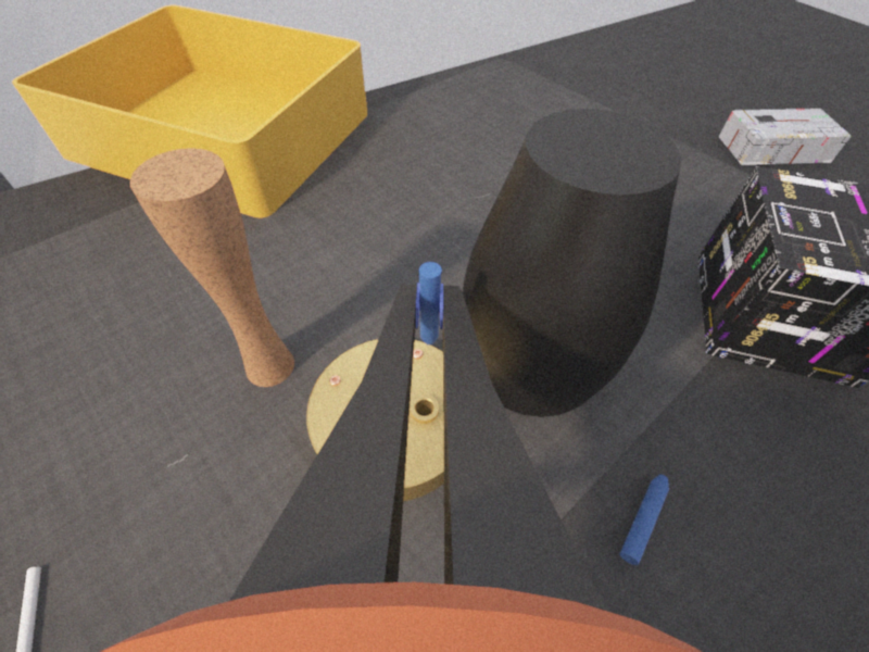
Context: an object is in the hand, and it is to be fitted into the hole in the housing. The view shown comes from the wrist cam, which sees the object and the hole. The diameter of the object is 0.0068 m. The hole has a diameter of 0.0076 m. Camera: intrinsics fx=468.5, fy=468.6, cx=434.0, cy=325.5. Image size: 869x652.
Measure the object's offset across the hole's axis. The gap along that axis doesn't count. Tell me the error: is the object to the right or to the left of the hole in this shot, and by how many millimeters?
To the right, 2 millimeters
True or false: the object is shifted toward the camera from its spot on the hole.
False
